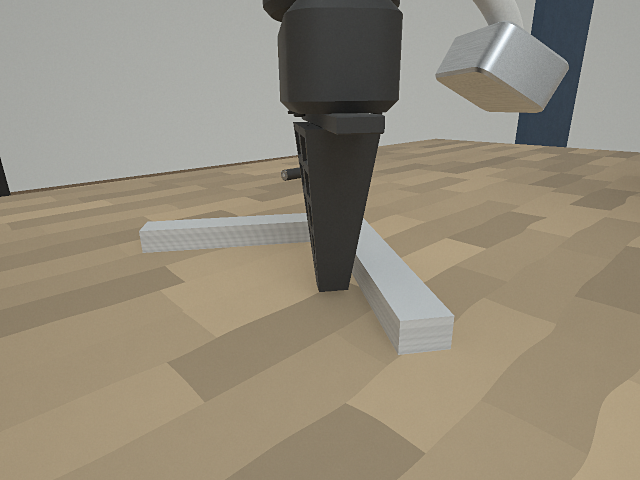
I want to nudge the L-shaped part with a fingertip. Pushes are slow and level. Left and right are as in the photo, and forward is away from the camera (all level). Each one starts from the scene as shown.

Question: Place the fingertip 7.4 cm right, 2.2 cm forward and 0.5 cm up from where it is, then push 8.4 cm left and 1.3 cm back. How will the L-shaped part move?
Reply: It slides, and turns clockwise by about 20° (seen from above).

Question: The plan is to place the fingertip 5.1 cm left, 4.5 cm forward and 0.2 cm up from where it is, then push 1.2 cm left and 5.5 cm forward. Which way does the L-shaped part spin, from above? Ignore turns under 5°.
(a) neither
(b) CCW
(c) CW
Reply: c

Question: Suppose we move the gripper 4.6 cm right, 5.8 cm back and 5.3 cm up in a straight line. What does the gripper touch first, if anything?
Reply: Nothing

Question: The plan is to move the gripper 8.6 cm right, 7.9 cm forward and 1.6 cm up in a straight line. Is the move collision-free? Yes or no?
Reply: No

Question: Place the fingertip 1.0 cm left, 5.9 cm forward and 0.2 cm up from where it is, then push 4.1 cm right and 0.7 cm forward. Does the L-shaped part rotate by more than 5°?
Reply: No.

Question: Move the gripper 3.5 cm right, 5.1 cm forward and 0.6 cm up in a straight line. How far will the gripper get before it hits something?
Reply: About 1.3 cm
